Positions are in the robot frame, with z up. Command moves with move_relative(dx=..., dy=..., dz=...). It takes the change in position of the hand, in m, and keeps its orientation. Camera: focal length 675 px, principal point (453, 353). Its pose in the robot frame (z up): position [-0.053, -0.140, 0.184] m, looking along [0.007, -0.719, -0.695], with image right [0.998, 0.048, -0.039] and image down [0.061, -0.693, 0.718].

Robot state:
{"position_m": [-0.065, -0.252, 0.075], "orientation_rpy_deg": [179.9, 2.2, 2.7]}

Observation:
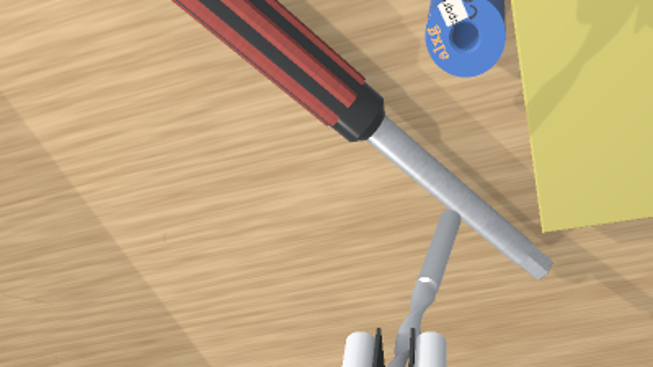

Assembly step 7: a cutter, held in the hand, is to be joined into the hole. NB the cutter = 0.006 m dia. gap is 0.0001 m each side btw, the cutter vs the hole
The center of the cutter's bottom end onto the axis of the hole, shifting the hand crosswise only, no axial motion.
move_relative(dx=0.001, dy=0.050, dz=0.000)

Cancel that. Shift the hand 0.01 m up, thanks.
move_relative(dx=0.000, dy=0.000, dz=0.010)

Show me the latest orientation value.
[179.9, 2.2, 2.7]
